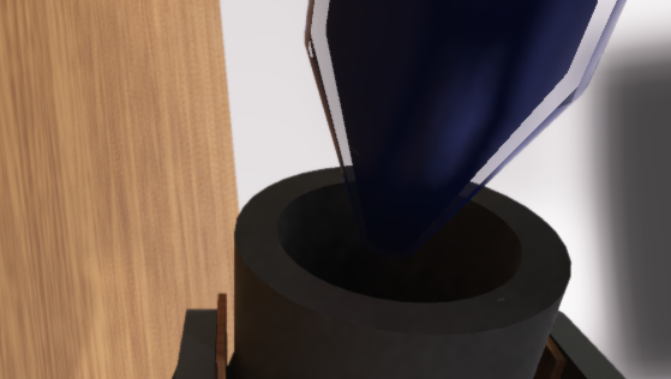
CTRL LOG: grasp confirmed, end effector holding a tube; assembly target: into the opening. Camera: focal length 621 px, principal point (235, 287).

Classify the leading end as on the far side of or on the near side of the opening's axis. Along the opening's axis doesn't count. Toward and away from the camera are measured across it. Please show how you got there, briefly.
Leading end at (388, 241), opening at (395, 232)
Gap along the axis ≈ 0.7 mm
Pushed straight in, it lands at (387, 246)
Its miss has a component of 15.1 px to the near side
Scale that way ≈ 3.92 px/mm
Offset = 15.1 / 3.92 = 3.9 mm
Final answer: near side
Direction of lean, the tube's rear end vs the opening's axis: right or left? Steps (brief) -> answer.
Leading end at (388, 241)
20 mm back along its center line: (430, 90)
If it were straight, that would be at (415, 79)
The difference has a component of 16.6 px right
At about 9.94 px/mm, that's 16.6 / 9.94 = 1.7 mm
Its rear end leans asin(1.7 / 20) = 5° that way, so its leading end points left
Final answer: right
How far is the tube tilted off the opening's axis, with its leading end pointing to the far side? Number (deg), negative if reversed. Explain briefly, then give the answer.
If it were straight, the tube would be seen about 60° from end-on
It's seen about 53° from end-on
Its rear end leans 60 - 53 = 7° to the near side, so its leading end points to the far side
Final answer: 7
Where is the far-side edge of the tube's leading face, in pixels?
(391, 225)
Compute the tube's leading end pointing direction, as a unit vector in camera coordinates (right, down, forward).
[-0.04, 0.72, 0.69]
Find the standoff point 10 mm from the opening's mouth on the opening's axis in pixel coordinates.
(408, 159)
